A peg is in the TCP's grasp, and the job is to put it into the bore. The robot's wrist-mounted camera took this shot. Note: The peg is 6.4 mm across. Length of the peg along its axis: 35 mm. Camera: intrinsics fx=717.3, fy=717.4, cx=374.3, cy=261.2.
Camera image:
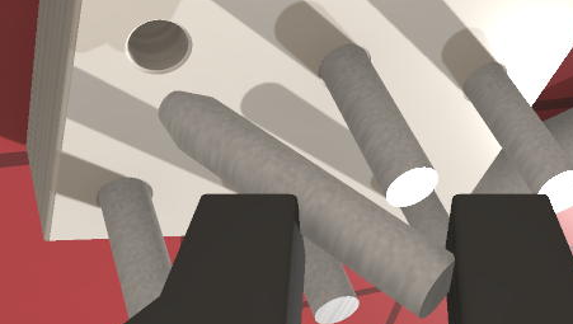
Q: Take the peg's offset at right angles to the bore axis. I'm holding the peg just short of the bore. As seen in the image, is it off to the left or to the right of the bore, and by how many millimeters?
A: To the left, 0.8 mm
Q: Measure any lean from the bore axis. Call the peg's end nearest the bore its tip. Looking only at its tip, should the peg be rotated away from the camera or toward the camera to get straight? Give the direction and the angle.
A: Away from the camera, 2°
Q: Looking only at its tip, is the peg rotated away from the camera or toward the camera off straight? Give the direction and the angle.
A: Toward the camera, 2°
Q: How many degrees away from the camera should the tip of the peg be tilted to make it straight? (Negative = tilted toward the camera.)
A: 2°
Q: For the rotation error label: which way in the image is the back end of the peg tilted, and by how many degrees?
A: Right, 29°
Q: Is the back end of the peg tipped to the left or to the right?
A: right
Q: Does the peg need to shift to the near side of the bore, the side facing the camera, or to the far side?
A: near
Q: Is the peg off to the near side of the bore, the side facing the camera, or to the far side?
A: far
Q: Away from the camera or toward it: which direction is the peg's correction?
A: Toward the camera.
